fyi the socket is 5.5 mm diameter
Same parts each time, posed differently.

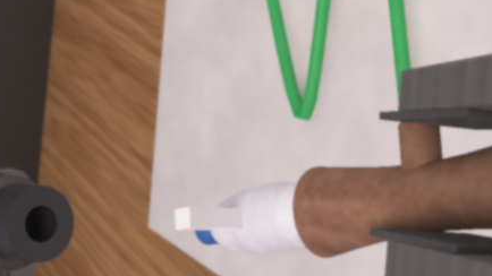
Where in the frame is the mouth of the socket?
(41, 223)

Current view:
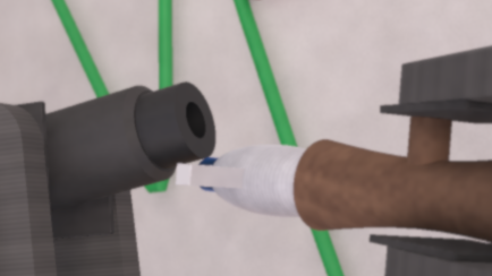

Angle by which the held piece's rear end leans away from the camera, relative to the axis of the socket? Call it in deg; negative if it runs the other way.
-22

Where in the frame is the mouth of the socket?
(195, 120)
